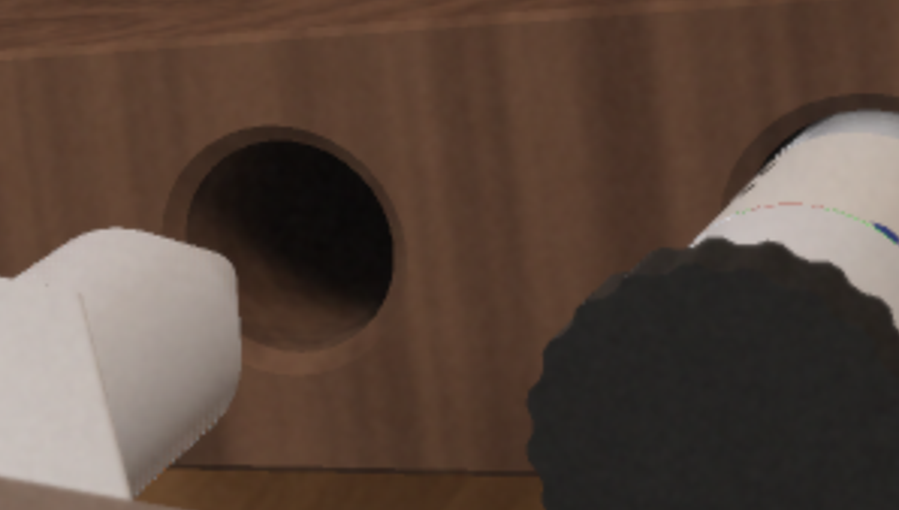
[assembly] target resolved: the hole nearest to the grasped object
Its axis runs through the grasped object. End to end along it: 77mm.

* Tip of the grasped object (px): (210, 277)
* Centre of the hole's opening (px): (281, 251)
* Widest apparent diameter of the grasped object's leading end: 55 px
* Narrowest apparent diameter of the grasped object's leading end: 47 px
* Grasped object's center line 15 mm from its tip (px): (114, 353)
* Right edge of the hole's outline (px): (388, 267)
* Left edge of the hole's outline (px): (178, 235)
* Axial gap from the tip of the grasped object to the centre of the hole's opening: 10 mm
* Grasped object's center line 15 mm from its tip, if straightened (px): (115, 338)
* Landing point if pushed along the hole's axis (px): (264, 243)
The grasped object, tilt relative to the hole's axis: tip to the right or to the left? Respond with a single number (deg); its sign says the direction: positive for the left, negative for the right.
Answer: 0
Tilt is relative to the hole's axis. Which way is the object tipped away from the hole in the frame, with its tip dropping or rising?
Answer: rising
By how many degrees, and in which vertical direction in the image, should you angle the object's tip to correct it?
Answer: 4° down
